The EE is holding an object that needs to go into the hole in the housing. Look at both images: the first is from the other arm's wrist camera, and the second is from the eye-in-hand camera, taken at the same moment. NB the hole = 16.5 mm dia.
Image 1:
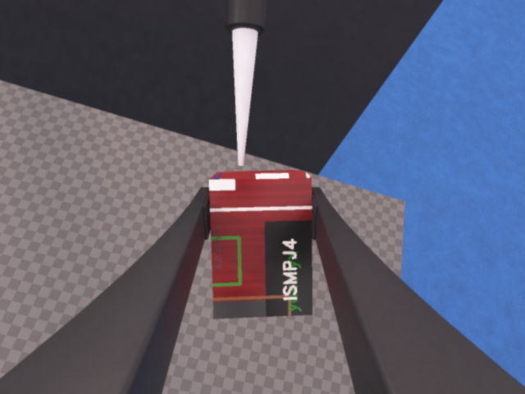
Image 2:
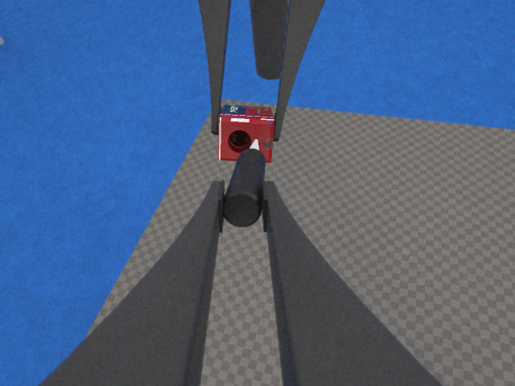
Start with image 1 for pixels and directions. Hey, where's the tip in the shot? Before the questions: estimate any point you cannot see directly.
(240, 165)
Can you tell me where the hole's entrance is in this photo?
(268, 171)
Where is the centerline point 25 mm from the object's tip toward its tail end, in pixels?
(242, 103)
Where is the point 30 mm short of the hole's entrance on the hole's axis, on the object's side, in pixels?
(267, 97)
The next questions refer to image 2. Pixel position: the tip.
(256, 140)
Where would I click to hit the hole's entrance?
(239, 141)
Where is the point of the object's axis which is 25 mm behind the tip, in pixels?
(254, 149)
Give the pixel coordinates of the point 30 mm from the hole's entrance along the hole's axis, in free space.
(237, 153)
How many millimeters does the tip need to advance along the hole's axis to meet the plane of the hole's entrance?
2.5 mm
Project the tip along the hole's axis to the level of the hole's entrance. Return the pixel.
(256, 139)
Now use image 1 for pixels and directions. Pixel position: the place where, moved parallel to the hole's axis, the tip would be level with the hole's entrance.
(240, 171)
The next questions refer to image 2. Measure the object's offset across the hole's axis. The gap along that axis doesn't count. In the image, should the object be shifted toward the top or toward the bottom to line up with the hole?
Toward the bottom
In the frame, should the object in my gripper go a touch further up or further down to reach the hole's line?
down
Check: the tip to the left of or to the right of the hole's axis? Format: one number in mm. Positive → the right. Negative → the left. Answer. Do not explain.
11.6
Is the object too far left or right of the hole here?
right
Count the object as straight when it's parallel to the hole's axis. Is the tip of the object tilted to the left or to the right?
The tip is tilted to the right.
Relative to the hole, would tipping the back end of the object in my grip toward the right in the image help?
Yes
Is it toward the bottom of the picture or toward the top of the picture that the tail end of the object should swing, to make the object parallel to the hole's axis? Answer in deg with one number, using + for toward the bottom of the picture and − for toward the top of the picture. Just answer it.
2
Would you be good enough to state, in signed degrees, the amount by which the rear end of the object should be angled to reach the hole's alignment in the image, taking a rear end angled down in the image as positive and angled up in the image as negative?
+2°
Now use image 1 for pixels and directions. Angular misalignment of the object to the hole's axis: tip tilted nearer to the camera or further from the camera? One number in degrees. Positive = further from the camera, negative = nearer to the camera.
1
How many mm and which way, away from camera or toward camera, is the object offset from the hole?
2.6 mm toward the camera.
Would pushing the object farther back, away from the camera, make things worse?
No
